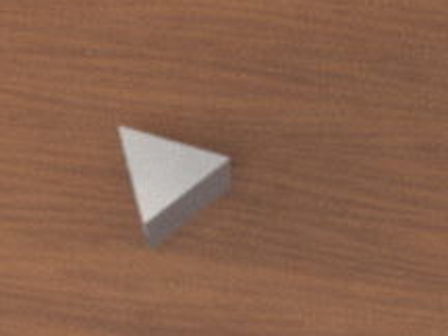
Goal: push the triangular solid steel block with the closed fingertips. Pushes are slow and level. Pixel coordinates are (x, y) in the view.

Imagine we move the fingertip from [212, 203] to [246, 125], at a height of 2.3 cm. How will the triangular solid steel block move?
It slides, and turns counterclockwise by about 15° (seen from above).
